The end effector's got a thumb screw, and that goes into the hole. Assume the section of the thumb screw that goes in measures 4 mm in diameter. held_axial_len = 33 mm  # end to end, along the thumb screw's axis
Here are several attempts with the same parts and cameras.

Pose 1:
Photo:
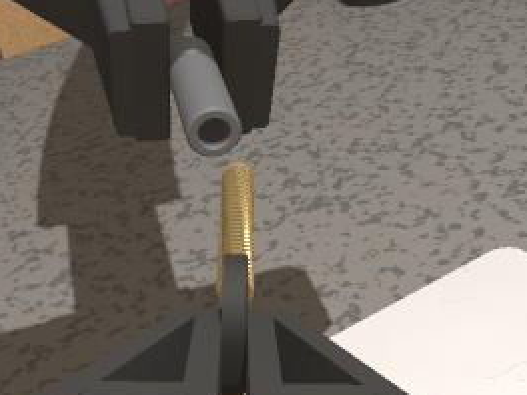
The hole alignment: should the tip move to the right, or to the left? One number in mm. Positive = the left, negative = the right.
1.0

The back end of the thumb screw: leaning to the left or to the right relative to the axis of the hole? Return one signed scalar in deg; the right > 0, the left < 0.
-11

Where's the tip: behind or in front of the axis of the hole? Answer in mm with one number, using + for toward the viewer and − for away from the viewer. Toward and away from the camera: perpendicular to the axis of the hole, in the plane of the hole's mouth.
0.4
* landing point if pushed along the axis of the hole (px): (220, 128)

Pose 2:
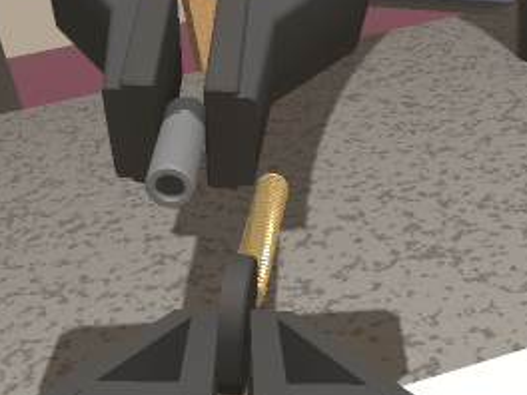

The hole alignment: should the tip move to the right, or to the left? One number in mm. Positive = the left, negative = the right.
13.7

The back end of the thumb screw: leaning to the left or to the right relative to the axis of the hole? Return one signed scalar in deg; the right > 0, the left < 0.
-5

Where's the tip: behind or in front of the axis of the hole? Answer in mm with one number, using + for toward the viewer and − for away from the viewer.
14.3
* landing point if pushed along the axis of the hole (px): (277, 121)

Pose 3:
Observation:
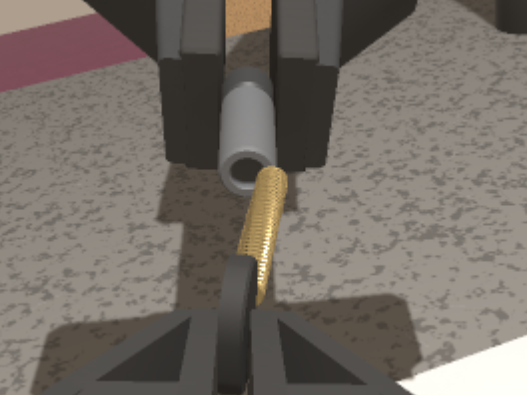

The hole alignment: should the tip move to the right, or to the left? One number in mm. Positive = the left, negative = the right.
3.1

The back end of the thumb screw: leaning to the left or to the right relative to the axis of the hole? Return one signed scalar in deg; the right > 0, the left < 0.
-8

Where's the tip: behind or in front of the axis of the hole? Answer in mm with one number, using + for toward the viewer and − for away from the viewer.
1.2
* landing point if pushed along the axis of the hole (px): (272, 165)

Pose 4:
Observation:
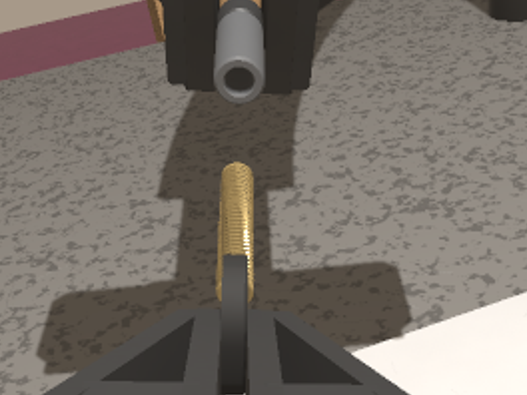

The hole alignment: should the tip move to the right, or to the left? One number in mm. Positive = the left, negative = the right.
0.0

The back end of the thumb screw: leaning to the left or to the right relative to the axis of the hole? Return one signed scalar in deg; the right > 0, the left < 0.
0

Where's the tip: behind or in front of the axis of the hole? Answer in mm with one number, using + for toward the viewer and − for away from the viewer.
0.0
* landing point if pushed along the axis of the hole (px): (239, 82)
